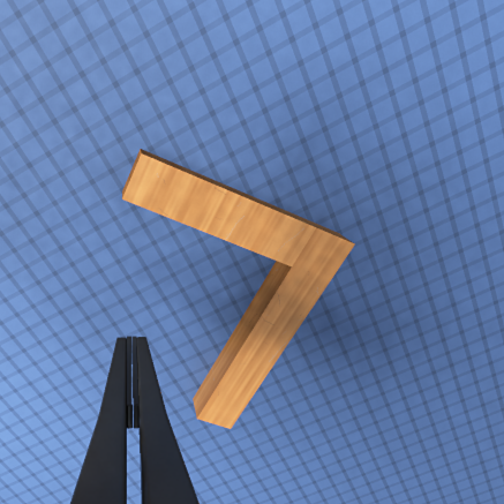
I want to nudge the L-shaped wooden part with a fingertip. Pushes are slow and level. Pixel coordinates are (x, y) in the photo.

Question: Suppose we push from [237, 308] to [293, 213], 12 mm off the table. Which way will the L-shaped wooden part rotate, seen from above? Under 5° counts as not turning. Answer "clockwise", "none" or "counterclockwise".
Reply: none
